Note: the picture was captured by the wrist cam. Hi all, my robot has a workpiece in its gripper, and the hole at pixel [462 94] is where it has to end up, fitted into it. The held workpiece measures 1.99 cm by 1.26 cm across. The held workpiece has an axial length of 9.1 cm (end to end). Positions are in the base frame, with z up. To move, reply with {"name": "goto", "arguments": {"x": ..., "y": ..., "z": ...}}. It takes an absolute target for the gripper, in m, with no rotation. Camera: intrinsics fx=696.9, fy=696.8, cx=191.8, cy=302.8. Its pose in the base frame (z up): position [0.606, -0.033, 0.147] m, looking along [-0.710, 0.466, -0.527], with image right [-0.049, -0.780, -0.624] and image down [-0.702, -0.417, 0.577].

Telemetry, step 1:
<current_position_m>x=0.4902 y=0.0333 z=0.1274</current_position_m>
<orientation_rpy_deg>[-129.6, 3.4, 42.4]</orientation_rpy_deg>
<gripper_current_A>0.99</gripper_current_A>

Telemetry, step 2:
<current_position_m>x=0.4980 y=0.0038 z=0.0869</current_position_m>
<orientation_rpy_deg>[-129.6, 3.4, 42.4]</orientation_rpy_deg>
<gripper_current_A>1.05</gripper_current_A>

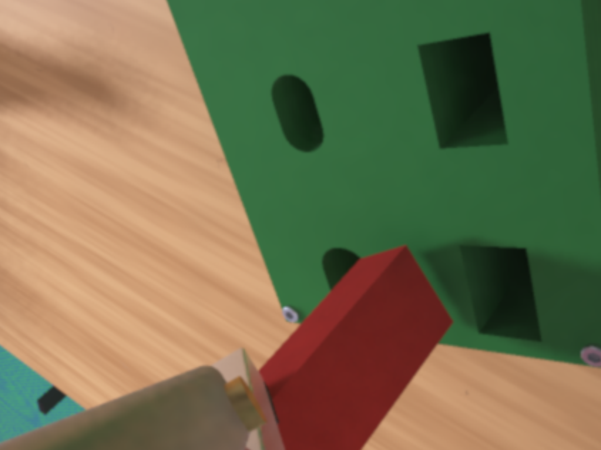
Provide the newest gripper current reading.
1.05 A
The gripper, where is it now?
x=0.4980 y=0.0038 z=0.0869
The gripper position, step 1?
x=0.4902 y=0.0333 z=0.1274
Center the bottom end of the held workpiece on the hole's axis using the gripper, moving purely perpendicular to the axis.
{"name": "goto", "arguments": {"x": 0.5403, "y": 0.0042, "z": 0.0869}}
